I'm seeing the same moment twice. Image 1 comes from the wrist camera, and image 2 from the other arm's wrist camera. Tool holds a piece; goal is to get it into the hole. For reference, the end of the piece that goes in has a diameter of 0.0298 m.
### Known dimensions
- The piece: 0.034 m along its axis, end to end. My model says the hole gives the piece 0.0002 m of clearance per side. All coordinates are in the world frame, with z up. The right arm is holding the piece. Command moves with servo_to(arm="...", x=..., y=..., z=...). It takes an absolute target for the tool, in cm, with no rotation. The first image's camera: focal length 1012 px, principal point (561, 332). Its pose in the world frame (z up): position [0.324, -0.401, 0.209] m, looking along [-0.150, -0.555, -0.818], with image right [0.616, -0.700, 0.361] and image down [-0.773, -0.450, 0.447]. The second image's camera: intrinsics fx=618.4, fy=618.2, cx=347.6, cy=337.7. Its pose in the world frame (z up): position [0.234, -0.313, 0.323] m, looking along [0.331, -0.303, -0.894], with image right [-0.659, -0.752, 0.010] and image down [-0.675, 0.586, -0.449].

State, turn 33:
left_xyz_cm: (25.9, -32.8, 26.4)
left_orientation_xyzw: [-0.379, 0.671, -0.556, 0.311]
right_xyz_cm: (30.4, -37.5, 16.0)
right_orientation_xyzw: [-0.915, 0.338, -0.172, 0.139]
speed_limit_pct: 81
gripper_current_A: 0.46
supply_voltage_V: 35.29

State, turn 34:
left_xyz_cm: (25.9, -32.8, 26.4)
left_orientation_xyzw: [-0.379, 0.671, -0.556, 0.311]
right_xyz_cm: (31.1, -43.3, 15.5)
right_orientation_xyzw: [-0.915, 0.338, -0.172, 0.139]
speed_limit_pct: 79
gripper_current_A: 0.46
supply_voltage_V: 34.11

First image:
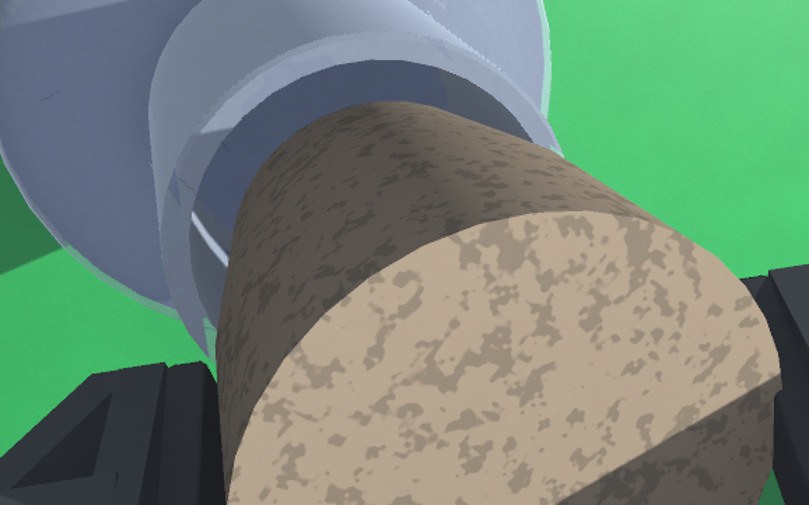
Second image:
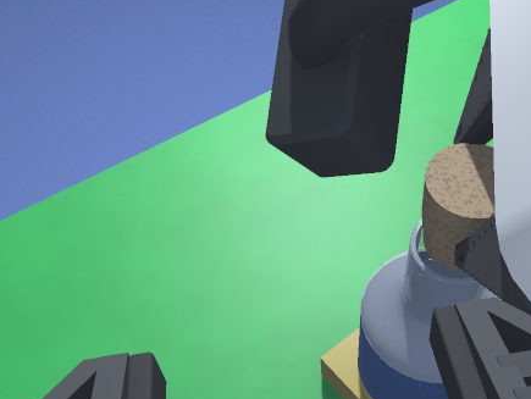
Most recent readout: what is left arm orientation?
[-0.379, 0.671, -0.556, 0.311]
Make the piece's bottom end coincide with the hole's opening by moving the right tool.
servo_to(arm="right", x=31.1, y=-43.3, z=15.4)
